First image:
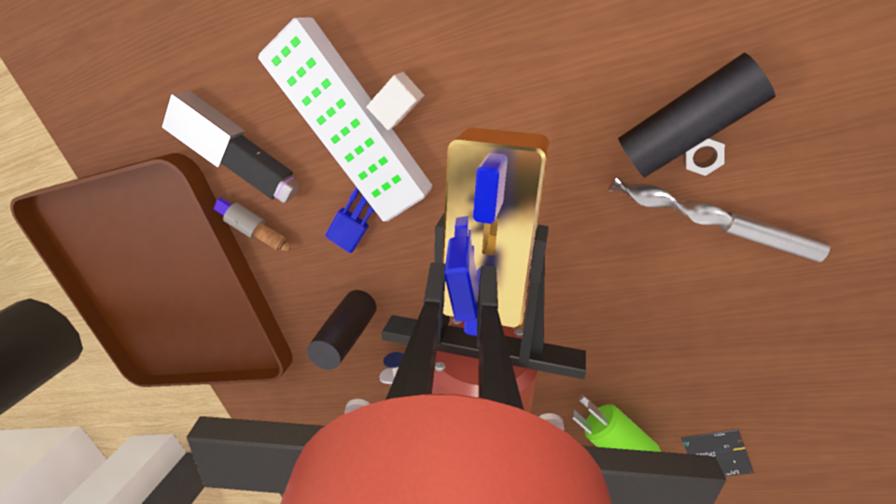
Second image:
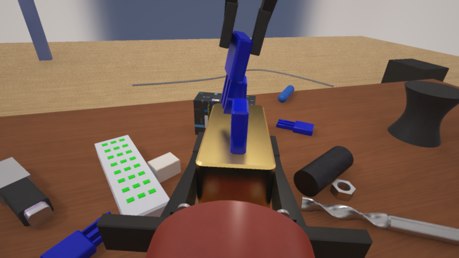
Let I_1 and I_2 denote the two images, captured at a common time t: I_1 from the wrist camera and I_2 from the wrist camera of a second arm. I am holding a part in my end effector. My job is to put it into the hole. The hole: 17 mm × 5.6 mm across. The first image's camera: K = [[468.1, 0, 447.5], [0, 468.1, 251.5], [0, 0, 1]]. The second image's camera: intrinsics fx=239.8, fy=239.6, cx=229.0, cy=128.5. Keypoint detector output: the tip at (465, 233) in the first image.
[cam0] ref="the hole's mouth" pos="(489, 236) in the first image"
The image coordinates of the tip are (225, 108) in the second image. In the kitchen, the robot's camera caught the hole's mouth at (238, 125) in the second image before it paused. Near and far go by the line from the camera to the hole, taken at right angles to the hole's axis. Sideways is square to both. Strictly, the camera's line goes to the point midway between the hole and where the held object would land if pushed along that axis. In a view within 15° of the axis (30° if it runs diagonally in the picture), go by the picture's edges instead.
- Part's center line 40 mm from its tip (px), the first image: (461, 290)
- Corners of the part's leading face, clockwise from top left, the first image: (455, 217), (468, 215), (474, 248), (462, 250)
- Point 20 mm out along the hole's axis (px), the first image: (481, 256)
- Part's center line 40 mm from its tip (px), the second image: (240, 41)
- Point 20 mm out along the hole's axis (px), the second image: (240, 94)
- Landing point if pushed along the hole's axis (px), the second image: (225, 121)
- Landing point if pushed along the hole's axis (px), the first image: (470, 224)
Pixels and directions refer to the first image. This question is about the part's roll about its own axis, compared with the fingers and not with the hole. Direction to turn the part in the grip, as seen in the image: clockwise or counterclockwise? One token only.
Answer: clockwise
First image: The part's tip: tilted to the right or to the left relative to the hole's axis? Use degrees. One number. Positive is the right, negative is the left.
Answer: -11
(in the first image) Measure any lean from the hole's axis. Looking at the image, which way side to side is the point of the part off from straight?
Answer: Left
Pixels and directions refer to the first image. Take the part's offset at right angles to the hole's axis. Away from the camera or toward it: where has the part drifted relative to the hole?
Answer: Toward it
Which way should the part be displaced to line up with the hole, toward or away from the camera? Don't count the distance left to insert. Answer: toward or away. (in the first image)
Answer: away
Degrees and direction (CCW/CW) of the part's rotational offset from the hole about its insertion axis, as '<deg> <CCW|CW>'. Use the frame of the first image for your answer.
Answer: 13 CCW
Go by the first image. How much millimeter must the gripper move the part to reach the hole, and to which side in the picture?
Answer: 9.4 mm to the right
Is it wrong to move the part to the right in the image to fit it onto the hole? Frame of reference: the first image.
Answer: No
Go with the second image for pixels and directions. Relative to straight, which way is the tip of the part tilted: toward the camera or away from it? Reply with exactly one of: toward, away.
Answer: away
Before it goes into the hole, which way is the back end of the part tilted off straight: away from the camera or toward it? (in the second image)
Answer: The back end is tilted 5° toward the camera.
